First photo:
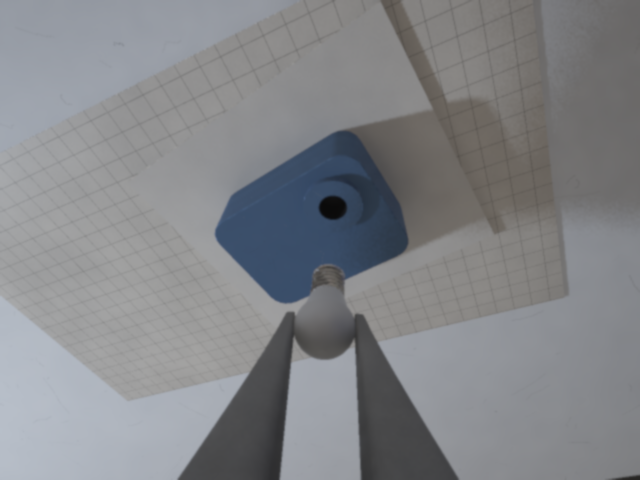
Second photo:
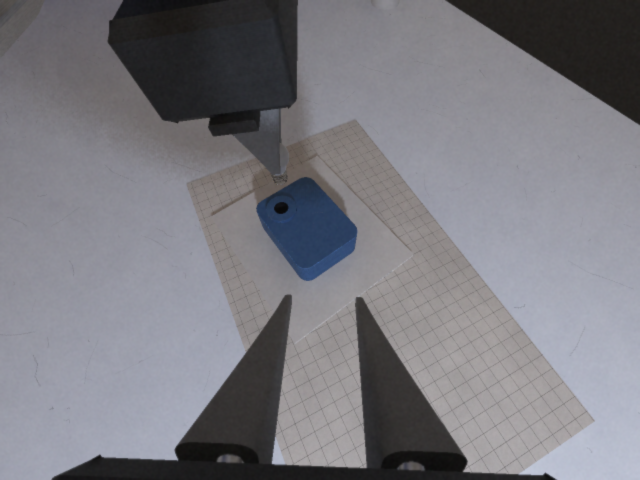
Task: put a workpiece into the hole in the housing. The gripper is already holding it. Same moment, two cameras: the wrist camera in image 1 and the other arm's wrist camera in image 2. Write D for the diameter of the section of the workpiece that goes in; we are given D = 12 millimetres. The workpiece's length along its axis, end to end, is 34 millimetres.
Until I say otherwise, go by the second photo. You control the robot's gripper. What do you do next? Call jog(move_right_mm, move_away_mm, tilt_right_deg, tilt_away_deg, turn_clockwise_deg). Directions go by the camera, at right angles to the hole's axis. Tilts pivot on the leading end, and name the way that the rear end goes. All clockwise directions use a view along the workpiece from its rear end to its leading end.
jog(-4.7, 1.5, 0, 2, 0)

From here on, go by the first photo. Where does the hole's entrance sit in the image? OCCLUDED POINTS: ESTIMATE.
[332, 207]

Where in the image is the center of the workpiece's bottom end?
[329, 275]

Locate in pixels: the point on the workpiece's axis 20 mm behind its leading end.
[325, 316]

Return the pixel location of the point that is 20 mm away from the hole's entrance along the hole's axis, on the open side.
[331, 234]

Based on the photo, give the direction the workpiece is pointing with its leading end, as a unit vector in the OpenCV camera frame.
[0.08, -0.59, 0.81]

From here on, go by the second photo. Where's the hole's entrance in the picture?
[281, 207]

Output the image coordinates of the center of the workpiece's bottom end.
[280, 178]

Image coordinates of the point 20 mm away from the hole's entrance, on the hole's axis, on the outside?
[277, 194]

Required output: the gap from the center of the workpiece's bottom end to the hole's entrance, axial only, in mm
39.4

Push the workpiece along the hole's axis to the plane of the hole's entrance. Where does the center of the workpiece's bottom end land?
[286, 208]

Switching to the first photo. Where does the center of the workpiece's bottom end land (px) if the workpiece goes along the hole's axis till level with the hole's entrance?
[331, 217]

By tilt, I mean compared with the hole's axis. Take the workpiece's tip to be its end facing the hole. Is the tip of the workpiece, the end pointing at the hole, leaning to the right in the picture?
Yes
